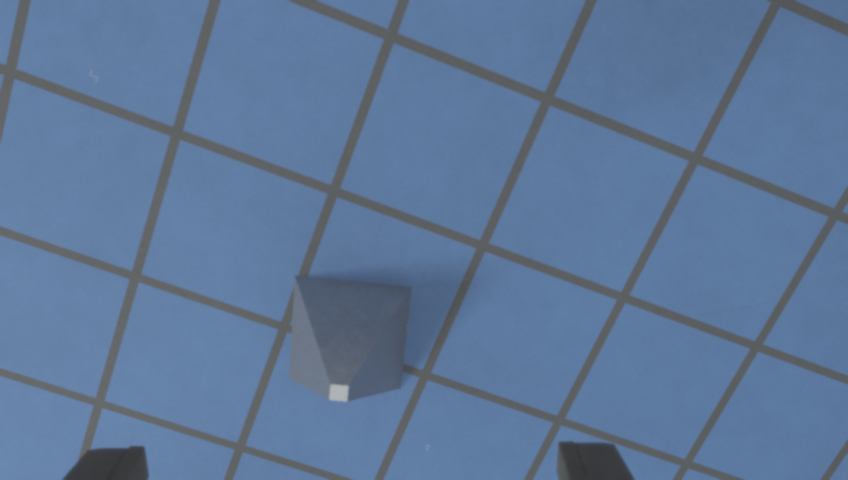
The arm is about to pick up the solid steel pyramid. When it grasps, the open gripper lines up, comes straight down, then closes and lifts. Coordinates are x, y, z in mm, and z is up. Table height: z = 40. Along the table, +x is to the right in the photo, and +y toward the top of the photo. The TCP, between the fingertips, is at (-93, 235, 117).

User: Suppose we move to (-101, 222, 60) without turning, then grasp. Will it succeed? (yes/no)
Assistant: yes
